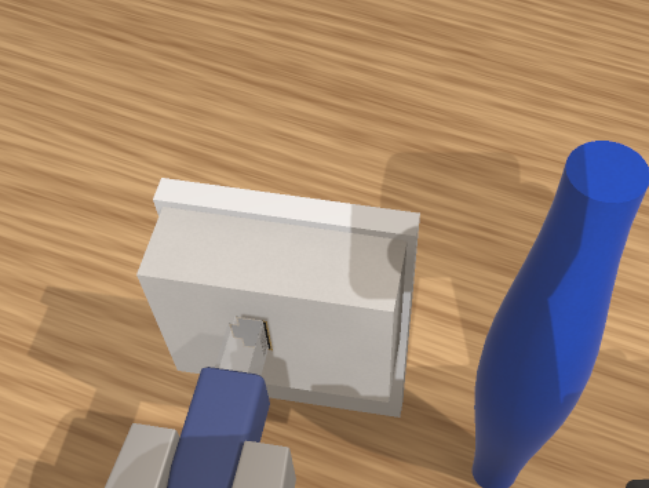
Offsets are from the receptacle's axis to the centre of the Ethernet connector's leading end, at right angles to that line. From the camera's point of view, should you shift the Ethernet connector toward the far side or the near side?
The far side

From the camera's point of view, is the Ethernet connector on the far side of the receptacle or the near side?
The near side
